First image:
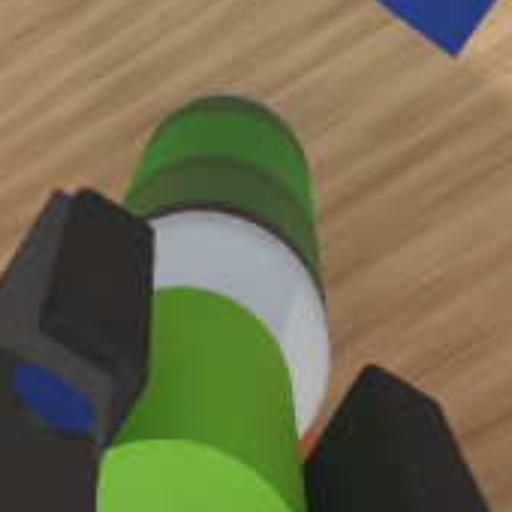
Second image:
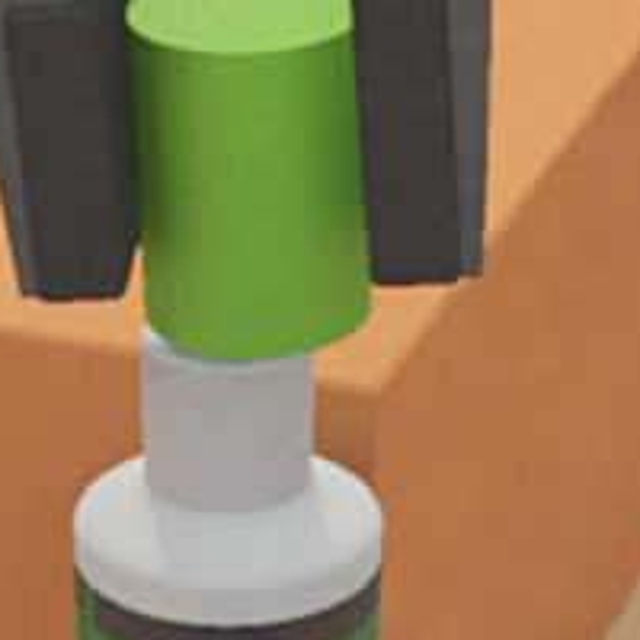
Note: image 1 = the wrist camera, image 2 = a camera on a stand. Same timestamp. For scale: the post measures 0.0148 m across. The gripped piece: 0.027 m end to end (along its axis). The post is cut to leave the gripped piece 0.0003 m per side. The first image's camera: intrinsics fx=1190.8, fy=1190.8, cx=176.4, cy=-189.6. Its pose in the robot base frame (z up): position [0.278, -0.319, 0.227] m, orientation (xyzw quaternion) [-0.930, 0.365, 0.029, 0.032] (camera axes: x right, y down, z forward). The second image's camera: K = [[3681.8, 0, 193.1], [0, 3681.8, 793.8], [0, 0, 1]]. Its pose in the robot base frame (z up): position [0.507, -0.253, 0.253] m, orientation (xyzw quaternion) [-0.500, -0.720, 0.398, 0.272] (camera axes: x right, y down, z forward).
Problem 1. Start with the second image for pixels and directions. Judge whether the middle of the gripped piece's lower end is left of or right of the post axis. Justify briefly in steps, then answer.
Leading end at (258, 311), post at (227, 333)
Gap along the axis ≈ 4.0 mm
Pushed straight on, it lands at (258, 354)
Its miss has a component of 30.3 px right
Scale that way ≈ 11.73 px/mm
Offset = 30.3 / 11.73 = 2.6 mm
=> Right
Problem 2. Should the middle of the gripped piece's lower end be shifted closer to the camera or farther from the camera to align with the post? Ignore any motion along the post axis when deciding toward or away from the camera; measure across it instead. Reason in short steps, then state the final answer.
The second image: leading end at (258, 311), post at (227, 333)
The first image: leading end at (181, 396), post at (188, 433)
Let g be the gap along the axis, d the offset away from the second image's camera, and s the offset to the right in the second image
s ≈ 2.6 mm
In the second image it looks 1.8 mm out along the axis: 0.9 g + 0.43 d = 1.8
In the first image it looks -2.7 mm out along the axis: 0.43 g + 0.85 d - 0.3 s = -2.7
Solving: g = 4.1 mm, d = -4.3 mm
=> Farther
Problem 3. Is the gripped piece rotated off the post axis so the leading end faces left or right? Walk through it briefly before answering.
Leading end at (258, 311)
20 mm back along its center line: (250, 86)
If it were straight, that would be at (259, 86)
The difference has a component of 9.3 px left
At about 12.3 px/mm, that's 9.3 / 12.3 = 0.8 mm
Its rear end leans asin(0.8 / 20) = 2° that way, so its leading end points right
=> Right
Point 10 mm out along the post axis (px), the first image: (180, 492)
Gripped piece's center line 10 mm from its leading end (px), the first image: (176, 456)
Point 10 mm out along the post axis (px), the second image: (227, 224)
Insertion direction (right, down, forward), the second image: [0.01, 0.84, 0.54]
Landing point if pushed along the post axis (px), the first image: (185, 376)
